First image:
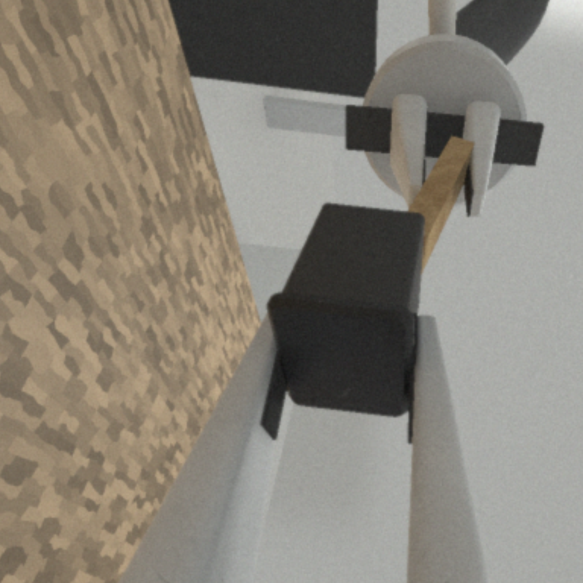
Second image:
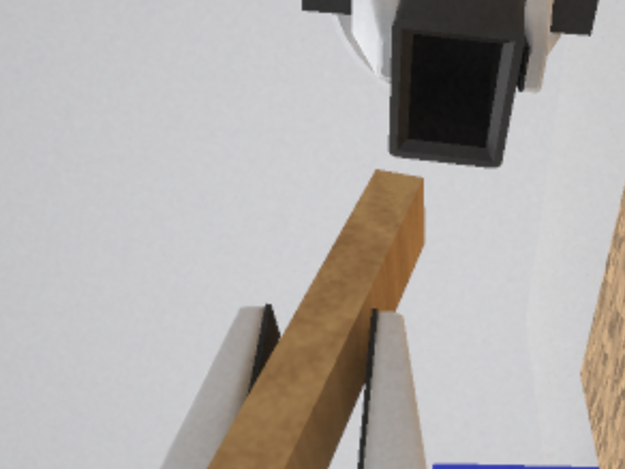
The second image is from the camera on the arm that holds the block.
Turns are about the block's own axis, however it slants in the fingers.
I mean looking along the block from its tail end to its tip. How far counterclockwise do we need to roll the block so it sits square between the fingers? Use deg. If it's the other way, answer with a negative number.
-3

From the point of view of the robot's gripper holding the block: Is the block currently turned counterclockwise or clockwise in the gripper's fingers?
Counterclockwise

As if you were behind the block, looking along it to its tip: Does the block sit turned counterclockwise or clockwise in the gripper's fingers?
Counterclockwise
